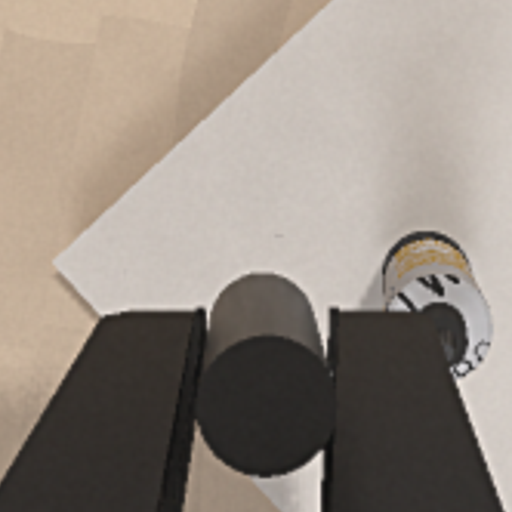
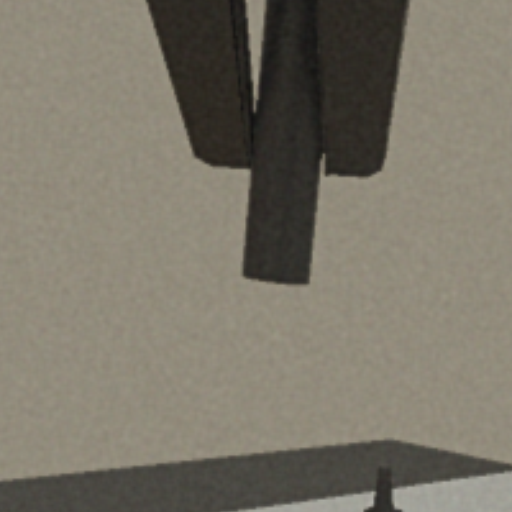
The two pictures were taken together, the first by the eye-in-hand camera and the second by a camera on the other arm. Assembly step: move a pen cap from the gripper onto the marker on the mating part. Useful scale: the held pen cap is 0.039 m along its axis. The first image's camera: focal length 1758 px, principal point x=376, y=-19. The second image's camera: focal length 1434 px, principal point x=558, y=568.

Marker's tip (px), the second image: x=384, y=465
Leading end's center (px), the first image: x=262, y=325

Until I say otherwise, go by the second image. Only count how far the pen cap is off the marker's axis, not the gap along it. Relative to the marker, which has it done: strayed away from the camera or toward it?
away

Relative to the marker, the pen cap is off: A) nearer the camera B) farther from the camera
B

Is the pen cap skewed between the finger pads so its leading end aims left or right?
Left
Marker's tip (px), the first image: x=444, y=352
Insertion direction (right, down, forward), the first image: [0.00, 0.05, 1.00]
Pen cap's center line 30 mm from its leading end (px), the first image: x=265, y=383
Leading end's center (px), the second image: x=275, y=281
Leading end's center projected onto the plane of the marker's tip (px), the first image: x=277, y=291
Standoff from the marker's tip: 24.6 mm
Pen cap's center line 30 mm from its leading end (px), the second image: x=295, y=62
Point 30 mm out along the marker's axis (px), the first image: x=458, y=407
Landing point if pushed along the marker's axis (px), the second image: x=272, y=450

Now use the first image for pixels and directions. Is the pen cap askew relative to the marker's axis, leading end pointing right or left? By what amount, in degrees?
Left, 4°
